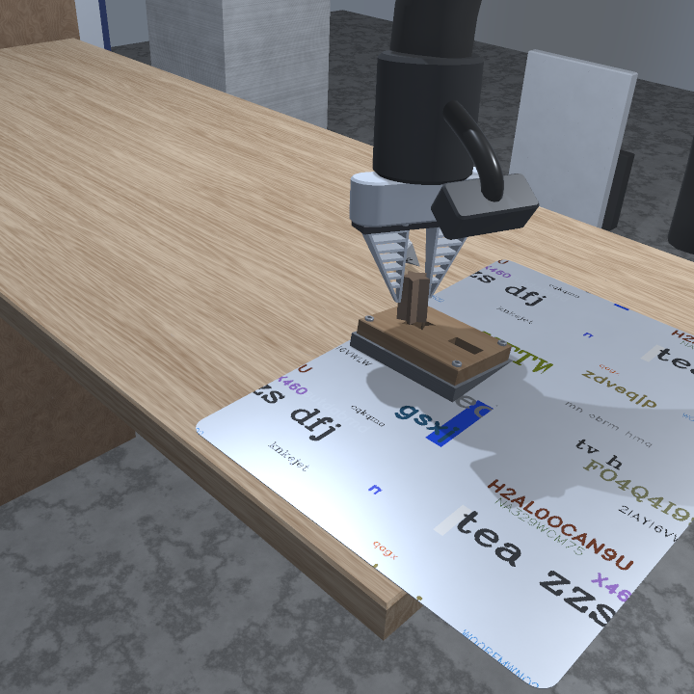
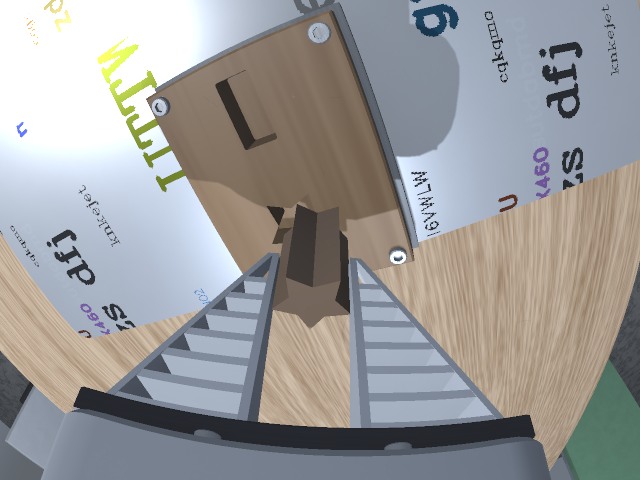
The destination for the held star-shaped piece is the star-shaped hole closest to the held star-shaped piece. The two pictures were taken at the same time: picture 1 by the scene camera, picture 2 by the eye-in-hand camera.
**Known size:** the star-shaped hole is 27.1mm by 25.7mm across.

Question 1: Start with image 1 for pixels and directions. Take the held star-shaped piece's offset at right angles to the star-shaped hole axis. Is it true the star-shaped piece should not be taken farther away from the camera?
No
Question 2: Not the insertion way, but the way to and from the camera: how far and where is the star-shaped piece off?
6 mm too close to the camera
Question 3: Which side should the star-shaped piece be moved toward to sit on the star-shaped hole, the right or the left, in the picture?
right
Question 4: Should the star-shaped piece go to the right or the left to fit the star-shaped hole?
It should go to the right.
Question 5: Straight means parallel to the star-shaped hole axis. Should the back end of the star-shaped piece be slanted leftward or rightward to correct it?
It should be slanted rightward.
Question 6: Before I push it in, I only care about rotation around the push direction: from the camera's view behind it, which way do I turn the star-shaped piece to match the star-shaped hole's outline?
Counterclockwise
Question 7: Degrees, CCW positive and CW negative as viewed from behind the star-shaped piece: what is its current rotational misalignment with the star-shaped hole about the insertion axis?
-25°
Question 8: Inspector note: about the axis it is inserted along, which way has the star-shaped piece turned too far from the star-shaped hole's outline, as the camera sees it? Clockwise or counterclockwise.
clockwise
